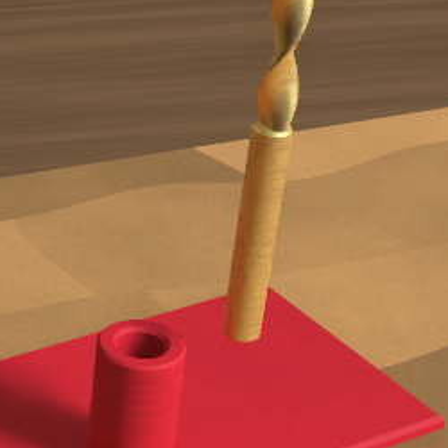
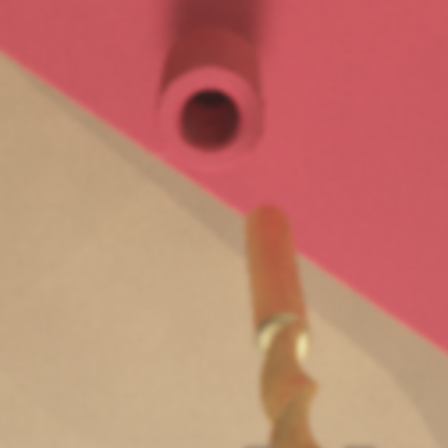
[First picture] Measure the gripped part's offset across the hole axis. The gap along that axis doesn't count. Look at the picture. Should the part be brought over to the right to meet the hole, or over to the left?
left
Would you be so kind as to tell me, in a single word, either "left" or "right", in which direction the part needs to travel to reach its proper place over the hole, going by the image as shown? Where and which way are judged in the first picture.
left
